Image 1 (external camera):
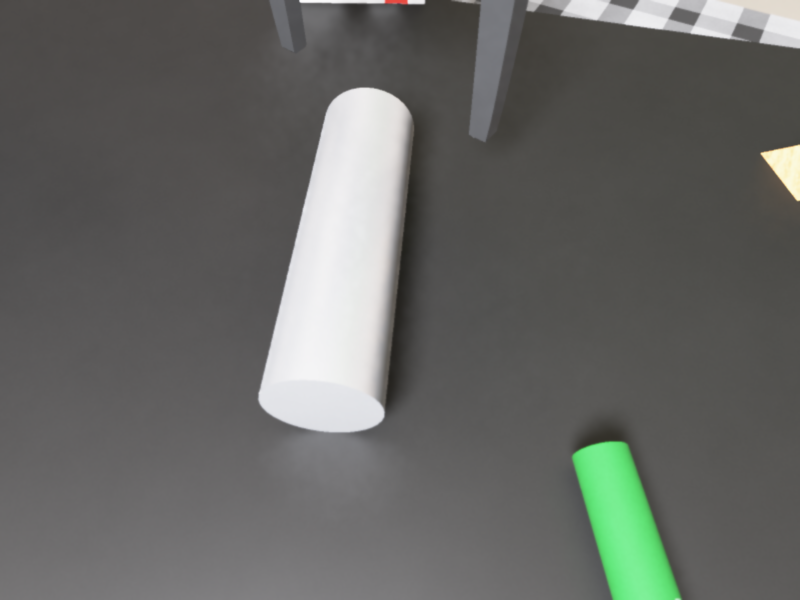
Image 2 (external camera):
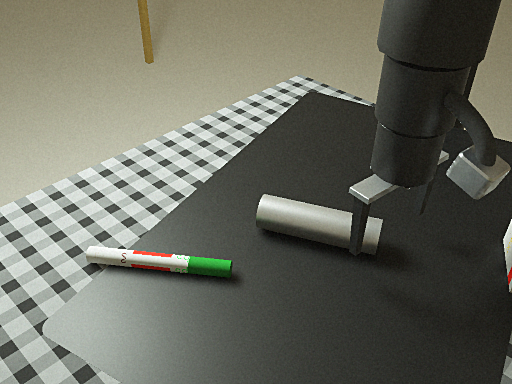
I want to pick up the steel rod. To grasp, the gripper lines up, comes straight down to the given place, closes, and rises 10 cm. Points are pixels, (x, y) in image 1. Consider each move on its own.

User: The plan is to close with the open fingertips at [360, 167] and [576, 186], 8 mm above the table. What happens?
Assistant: A finger hits the steel rod on the way in.

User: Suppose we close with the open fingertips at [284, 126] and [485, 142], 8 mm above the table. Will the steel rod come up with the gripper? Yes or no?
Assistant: No
